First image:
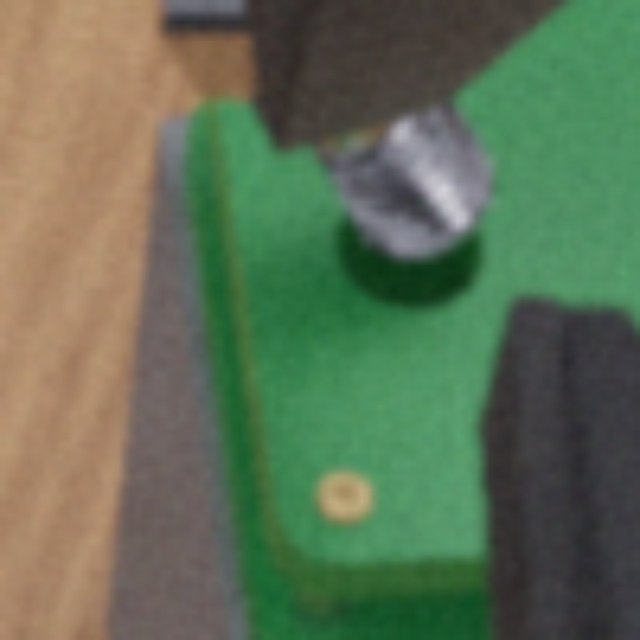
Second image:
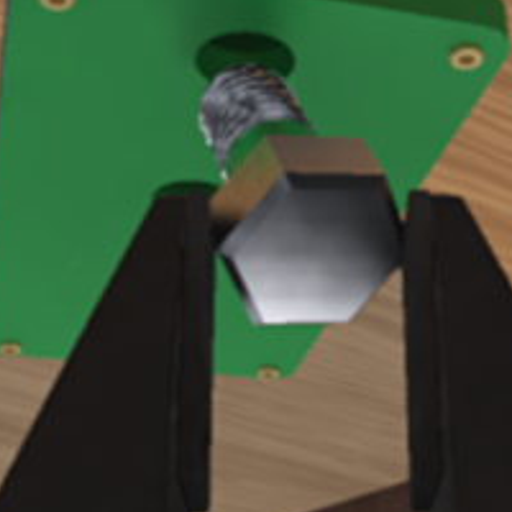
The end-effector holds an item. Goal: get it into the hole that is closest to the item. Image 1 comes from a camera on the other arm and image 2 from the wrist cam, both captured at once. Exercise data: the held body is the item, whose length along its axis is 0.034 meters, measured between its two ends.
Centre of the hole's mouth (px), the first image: [410, 247]
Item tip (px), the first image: [431, 203]
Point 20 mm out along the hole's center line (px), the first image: [447, 98]
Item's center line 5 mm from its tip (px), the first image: [408, 166]
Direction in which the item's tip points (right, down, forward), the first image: [0.47, 0.48, 0.74]
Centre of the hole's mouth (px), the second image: [244, 61]
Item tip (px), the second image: [244, 104]
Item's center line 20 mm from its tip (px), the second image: [285, 186]
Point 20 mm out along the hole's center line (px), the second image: [241, 199]
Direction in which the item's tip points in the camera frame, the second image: [-0.27, -0.62, 0.74]
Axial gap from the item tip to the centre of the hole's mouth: 5.8 mm
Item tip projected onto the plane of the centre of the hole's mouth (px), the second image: [245, 66]
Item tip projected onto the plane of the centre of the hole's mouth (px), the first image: [420, 244]
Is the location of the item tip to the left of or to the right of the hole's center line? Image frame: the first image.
Right
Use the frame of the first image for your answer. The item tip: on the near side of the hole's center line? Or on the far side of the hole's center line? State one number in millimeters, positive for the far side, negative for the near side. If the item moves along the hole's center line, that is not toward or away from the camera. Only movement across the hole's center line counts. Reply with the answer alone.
+0.6
